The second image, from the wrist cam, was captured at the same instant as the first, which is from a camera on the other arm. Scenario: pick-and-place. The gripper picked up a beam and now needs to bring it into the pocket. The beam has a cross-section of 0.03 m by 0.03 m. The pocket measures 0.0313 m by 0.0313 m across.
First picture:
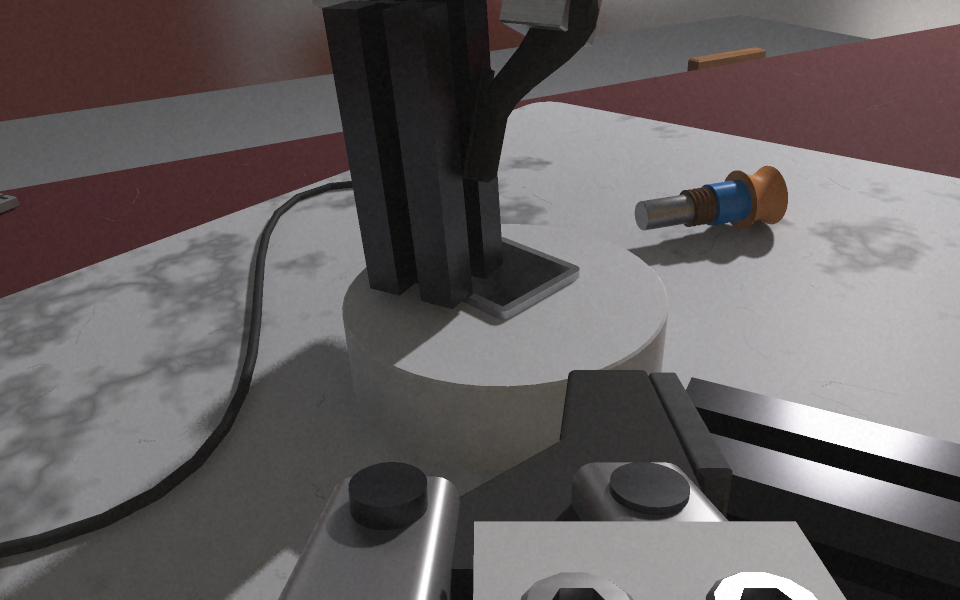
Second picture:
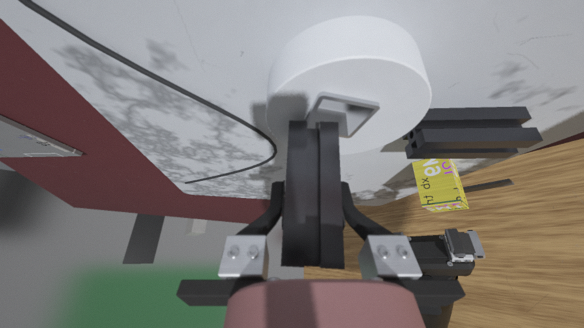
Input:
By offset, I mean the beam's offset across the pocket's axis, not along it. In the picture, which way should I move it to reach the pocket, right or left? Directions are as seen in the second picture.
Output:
right
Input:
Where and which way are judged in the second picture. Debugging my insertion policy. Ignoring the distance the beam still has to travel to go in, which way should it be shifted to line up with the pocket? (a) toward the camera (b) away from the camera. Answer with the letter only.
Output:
a
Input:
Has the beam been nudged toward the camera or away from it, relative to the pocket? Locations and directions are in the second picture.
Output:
Away from it
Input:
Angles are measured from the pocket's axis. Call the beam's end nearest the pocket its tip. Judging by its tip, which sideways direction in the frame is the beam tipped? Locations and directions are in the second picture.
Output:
Right
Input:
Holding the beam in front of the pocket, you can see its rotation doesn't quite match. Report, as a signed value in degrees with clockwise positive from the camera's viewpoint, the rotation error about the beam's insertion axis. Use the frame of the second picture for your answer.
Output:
-15 degrees
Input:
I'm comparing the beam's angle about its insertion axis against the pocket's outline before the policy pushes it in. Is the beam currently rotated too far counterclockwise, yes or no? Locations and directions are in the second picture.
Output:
Yes.
